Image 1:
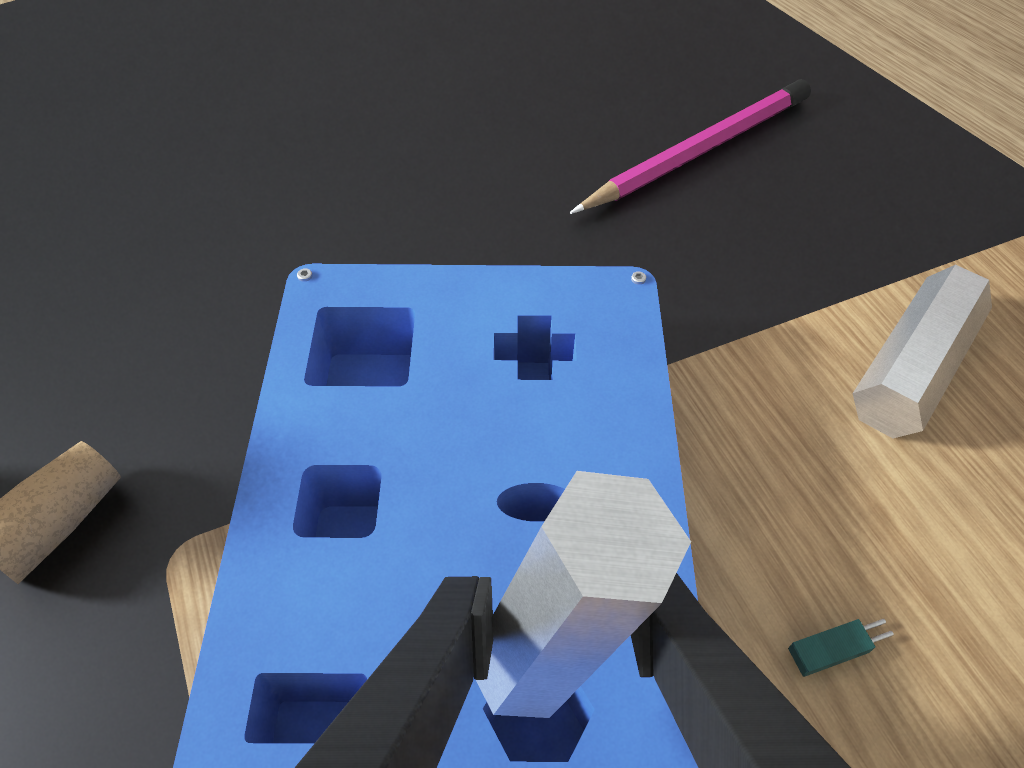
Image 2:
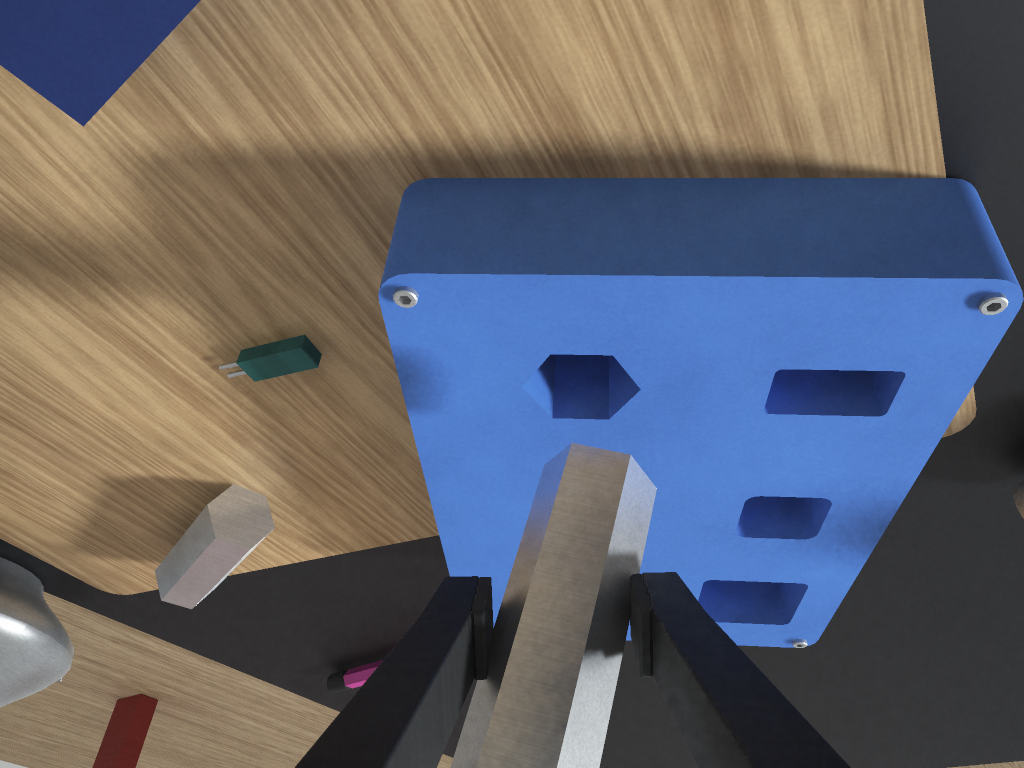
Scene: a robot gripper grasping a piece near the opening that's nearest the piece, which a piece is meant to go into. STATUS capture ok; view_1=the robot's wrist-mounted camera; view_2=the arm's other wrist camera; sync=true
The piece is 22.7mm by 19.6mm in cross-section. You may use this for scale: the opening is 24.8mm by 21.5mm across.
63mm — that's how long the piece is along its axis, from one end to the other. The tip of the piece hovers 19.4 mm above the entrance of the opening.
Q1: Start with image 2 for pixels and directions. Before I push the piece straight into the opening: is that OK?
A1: Not yet. Tilt the piece's tail end 12° to the right, pivoting on its tip. Shift the piece 4.0 mm to the left and 3.5 mm nearer to the camera. Then guide it straight in.
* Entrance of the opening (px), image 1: [538, 709]
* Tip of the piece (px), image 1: [521, 666]
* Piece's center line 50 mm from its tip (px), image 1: [592, 568]
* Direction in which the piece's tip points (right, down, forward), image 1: [-0.22, 0.58, 0.79]
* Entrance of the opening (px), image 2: [581, 388]
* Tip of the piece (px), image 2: [599, 476]
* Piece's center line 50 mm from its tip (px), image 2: [533, 733]
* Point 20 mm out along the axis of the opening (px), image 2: [579, 469]
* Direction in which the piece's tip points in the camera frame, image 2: [0.27, -0.76, 0.59]
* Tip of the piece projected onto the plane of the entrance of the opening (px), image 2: [600, 399]
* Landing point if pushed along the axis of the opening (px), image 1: [520, 692]
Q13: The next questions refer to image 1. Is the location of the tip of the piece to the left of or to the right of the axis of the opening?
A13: Left
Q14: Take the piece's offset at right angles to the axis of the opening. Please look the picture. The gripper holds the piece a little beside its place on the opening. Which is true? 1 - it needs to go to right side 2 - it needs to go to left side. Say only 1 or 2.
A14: 1
